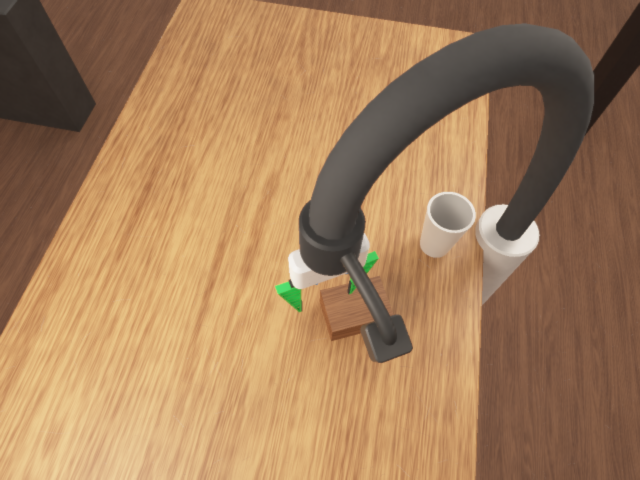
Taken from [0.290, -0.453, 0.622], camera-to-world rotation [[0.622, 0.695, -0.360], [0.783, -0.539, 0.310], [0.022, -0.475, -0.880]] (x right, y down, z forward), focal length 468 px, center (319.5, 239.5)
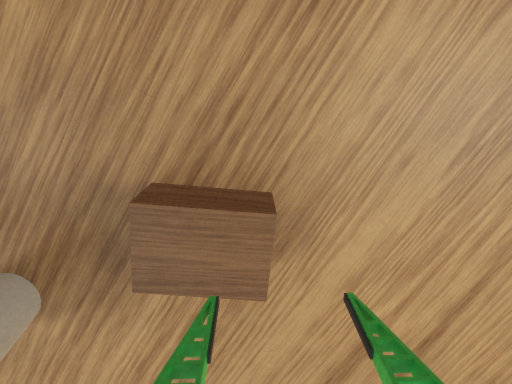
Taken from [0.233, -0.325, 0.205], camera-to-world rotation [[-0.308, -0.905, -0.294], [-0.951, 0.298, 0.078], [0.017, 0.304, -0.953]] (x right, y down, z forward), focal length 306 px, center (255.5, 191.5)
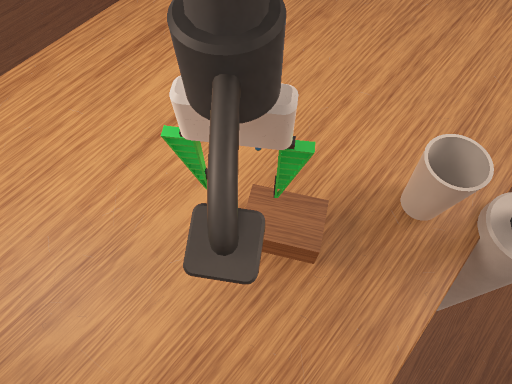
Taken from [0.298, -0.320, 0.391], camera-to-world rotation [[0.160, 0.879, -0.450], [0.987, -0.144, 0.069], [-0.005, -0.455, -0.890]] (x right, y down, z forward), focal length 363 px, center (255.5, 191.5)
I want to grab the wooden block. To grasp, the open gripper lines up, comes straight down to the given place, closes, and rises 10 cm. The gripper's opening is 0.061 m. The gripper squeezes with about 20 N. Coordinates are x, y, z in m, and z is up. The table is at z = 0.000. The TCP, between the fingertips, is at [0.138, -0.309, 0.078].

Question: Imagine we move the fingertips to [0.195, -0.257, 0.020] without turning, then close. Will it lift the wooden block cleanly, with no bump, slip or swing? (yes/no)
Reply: no
